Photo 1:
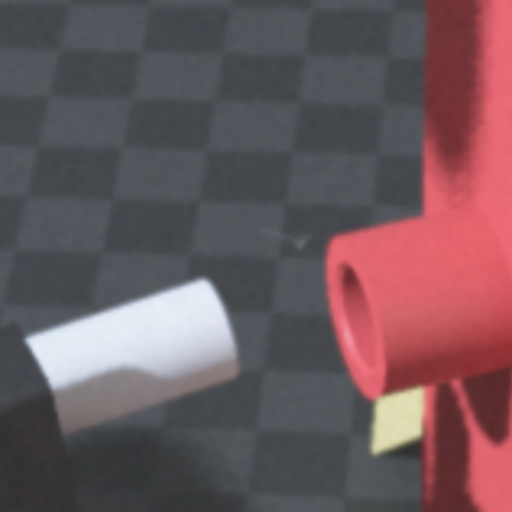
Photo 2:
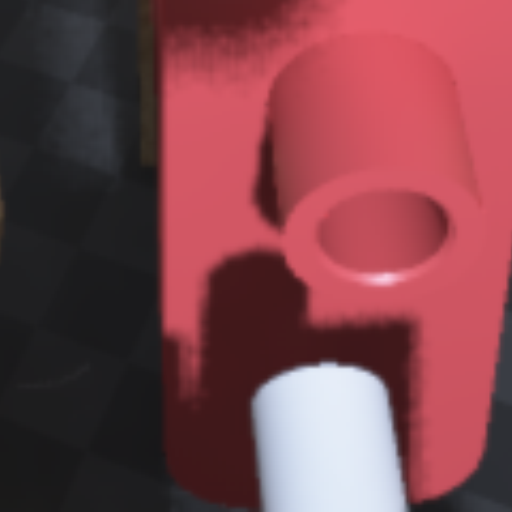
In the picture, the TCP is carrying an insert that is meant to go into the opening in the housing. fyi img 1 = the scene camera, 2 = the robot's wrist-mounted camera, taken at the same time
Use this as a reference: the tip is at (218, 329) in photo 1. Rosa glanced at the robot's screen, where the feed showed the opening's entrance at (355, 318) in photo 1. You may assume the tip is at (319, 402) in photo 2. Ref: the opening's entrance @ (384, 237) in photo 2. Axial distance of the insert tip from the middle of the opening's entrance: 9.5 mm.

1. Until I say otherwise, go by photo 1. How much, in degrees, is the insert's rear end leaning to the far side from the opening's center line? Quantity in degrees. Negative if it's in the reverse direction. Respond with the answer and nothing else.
1.4
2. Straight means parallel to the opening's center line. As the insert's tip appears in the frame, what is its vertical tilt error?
Tip tilted up
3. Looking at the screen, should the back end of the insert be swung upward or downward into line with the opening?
upward
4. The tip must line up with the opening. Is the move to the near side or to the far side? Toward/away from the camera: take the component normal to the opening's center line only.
Near side
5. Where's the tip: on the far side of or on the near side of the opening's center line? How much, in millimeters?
5.1 mm to the far side
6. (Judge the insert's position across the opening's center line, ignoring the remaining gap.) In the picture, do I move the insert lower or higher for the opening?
Move it lower in the picture.
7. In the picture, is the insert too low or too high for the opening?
It's too high in the picture.
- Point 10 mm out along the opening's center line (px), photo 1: (231, 347)
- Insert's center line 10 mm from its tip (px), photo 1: (97, 369)
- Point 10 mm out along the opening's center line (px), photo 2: (408, 387)
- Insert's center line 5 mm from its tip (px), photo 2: (331, 491)
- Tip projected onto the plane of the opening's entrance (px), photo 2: (303, 260)
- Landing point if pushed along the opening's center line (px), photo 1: (333, 301)
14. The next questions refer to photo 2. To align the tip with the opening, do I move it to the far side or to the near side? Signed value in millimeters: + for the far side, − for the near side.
-1.4
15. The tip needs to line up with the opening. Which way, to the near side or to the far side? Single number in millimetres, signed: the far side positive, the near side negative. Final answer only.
-1.4
